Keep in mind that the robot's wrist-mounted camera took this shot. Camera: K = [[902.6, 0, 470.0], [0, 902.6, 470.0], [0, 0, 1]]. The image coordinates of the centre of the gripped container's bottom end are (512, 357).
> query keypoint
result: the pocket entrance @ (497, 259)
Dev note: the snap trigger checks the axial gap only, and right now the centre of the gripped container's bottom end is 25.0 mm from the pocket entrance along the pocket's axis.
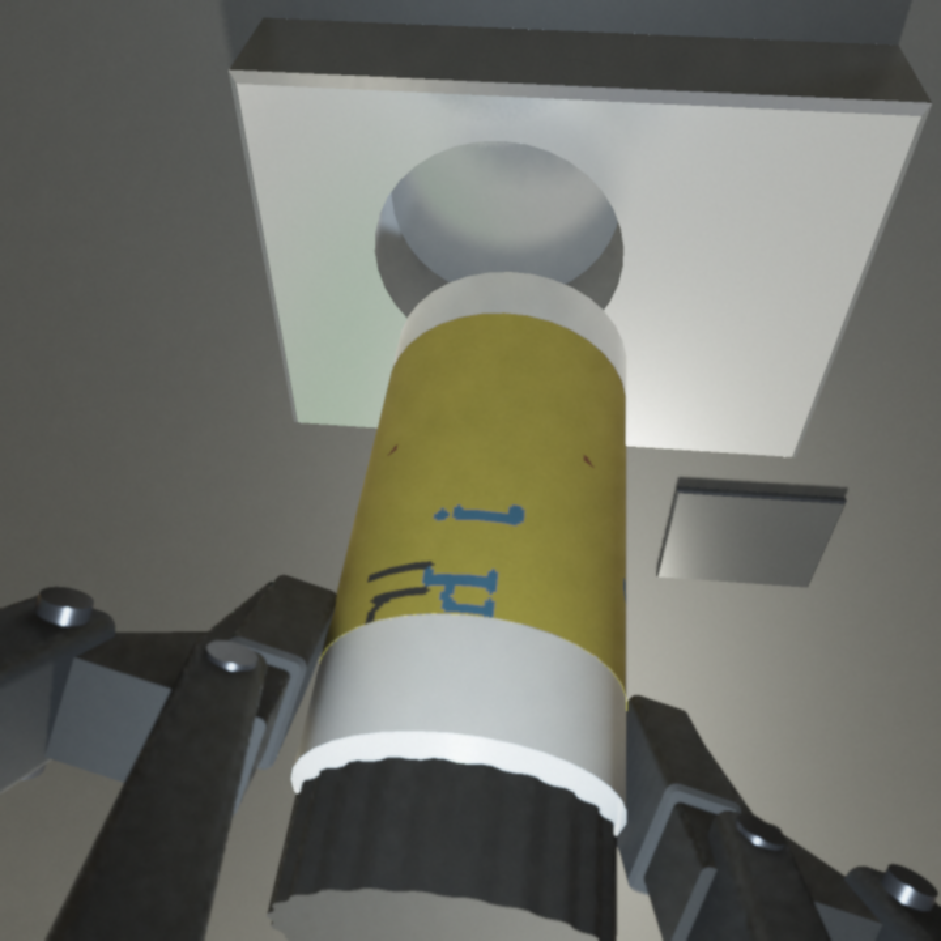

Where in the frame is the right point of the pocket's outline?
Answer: (621, 273)

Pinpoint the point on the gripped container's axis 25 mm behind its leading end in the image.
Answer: (497, 473)

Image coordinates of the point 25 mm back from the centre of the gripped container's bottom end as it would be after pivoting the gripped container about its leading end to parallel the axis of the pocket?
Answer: (501, 468)

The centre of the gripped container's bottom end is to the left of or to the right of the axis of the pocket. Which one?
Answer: right

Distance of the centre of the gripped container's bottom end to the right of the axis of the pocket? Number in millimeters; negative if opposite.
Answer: 4.3

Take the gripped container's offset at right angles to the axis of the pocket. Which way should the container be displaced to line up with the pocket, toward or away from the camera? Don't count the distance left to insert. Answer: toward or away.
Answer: toward

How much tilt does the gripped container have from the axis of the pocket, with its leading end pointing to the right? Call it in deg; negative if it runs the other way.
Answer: 1

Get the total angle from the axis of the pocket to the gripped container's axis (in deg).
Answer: 3
